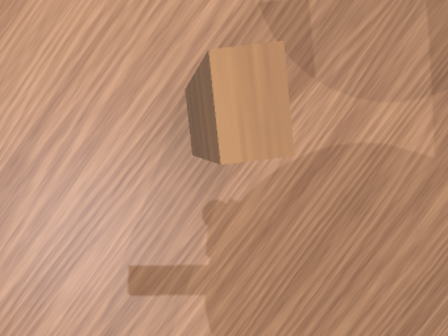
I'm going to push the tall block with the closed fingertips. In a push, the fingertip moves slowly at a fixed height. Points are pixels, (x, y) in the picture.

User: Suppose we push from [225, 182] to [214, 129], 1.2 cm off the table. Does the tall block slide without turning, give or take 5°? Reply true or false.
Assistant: true
